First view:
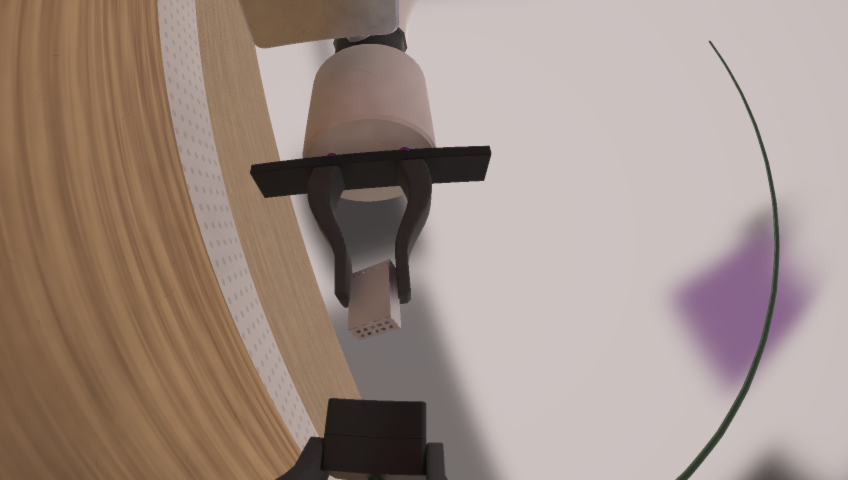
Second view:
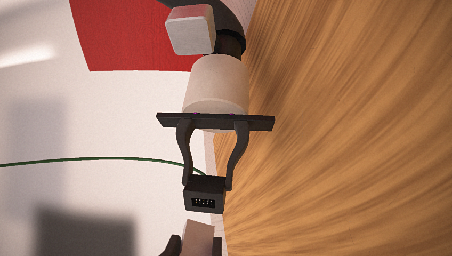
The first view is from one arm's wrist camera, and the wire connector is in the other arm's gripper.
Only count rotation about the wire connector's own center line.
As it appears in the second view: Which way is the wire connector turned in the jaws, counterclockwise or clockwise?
Clockwise

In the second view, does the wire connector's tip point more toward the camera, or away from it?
Away

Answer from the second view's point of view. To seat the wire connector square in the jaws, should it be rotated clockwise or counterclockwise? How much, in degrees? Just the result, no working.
Counterclockwise, 22°

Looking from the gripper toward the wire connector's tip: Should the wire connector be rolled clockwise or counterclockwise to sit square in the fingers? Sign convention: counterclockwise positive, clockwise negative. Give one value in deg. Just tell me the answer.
22

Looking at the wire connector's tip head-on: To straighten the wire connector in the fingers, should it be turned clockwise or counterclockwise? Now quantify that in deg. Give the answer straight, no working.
Clockwise, 22°
